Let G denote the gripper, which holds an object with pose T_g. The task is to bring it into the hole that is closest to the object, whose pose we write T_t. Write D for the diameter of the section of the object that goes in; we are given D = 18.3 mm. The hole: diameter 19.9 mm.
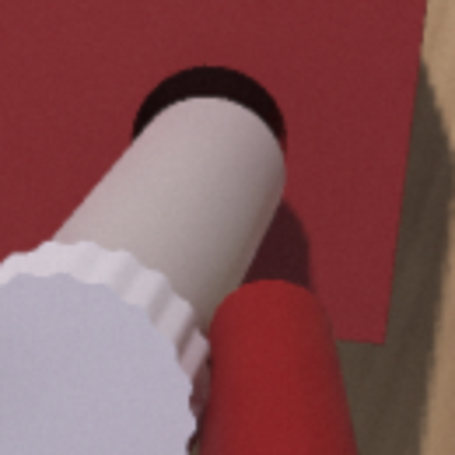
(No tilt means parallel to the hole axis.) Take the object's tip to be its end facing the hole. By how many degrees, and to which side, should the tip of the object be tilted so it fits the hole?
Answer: 12° to the left

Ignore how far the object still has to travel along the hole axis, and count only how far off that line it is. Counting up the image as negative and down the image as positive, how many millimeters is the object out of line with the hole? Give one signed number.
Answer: +0.8 mm

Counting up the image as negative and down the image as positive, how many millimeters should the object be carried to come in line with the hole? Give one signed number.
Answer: -0.8 mm

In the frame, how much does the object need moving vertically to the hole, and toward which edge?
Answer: 0.8 mm, toward the top edge

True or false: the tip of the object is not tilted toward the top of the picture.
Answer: False

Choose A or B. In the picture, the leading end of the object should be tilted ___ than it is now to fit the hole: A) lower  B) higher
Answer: A
